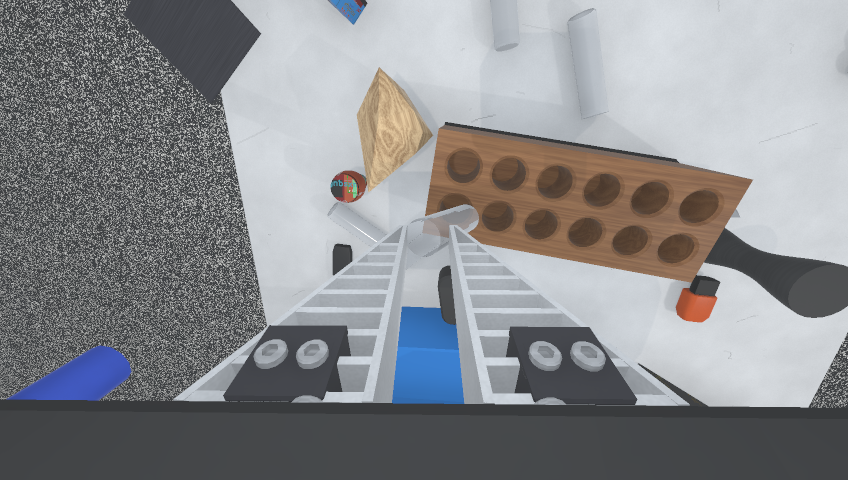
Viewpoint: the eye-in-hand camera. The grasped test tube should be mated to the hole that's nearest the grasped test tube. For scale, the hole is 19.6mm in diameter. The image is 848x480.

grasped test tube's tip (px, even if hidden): (466, 217)
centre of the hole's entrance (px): (454, 210)
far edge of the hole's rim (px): (454, 224)
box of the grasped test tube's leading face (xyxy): [454, 205, 477, 229]
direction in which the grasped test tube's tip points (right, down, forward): [0.42, -0.18, 0.89]
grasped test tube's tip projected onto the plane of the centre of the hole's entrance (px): (465, 215)
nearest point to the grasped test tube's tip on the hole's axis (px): (454, 212)
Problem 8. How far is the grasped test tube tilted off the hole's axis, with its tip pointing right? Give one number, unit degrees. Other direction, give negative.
17.7
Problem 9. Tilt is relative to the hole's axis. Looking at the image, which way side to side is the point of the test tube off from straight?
Right
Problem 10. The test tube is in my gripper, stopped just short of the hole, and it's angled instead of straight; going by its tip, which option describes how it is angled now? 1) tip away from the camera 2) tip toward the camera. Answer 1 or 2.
1
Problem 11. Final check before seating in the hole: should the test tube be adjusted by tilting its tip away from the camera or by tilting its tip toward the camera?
It should be adjusted by tilting its tip 10.8° toward the camera.
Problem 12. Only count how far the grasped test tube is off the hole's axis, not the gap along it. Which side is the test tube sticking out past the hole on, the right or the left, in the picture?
right
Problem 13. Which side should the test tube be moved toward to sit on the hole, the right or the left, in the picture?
left
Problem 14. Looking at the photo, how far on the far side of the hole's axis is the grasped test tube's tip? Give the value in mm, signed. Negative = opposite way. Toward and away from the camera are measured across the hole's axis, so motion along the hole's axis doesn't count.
3.2
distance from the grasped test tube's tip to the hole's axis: 7.7 mm
